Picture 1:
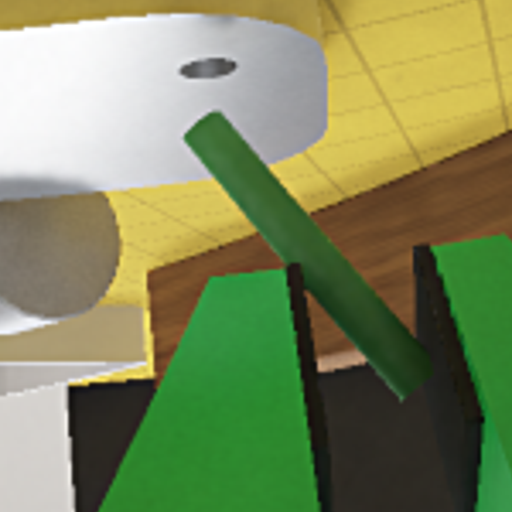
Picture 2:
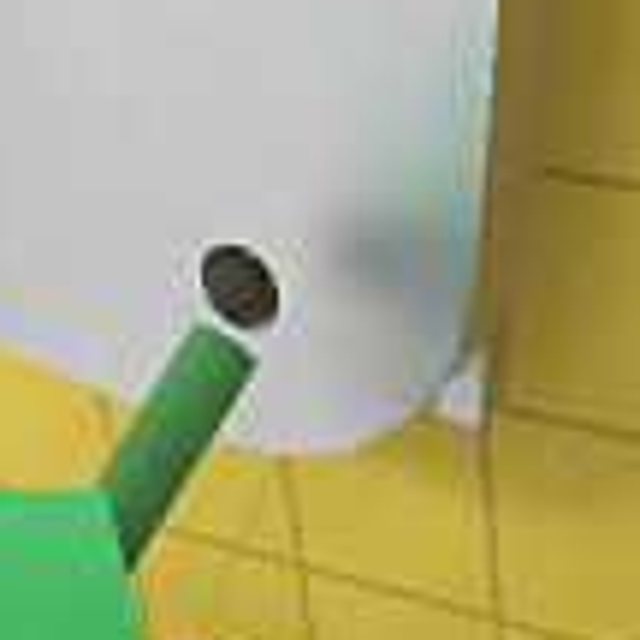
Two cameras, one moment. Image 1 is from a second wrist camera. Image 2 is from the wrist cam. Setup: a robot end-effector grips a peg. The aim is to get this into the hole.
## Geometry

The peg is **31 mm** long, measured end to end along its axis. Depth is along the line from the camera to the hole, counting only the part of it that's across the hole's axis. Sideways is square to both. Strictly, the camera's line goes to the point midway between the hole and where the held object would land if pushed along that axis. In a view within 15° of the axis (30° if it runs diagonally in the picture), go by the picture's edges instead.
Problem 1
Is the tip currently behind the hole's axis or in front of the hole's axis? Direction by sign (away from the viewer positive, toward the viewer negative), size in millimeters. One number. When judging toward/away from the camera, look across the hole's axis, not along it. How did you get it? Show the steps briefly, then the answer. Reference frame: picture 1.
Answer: Picture 1: tip at x=202, y=126, hole at x=208, y=69
Picture 2: tip at x=224, y=346, hole at x=239, y=288
Let g be the gap along the axis, d the offset away from picture 1's camera, and s the offset to the right in picture 1
s ≈ -1.1 mm
In picture 1 it looks 5.2 mm out along the axis: 0.94 g + 0.34 d = 5.2
In picture 2 it looks 2.1 mm across the axis (down is positive): -0.77 d + 0.63 s = 2.1
Solving: g = 6.8 mm, d = -3.6 mm
Answer: -3.6

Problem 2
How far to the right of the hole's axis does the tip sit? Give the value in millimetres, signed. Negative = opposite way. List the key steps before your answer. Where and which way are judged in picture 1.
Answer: Tip at x=202, y=126, hole at x=208, y=69
Gap along the axis ≈ 6.9 mm
Pushed straight in, it lands at x=195, y=57
Its miss has a component of 11.6 px to the left
Scale that way ≈ 10.42 px/mm
Offset = 11.6 / 10.42 = 1.1 mm
Answer: -1.1

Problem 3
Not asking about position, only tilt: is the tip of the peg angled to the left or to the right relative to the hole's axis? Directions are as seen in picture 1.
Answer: Left

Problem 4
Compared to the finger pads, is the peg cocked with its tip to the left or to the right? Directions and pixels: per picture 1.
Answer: Left
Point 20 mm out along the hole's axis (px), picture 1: x=229, y=269
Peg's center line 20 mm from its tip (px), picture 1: x=340, y=290
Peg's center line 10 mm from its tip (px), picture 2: x=132, y=495
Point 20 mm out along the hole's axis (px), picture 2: x=22, y=445
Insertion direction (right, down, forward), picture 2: [0.63, -0.51, 0.59]
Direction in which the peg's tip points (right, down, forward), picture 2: [0.52, -0.84, 0.17]
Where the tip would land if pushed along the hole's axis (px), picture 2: x=292, y=296

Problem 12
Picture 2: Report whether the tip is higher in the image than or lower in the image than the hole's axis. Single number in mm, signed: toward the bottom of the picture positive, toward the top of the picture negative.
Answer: 2.2
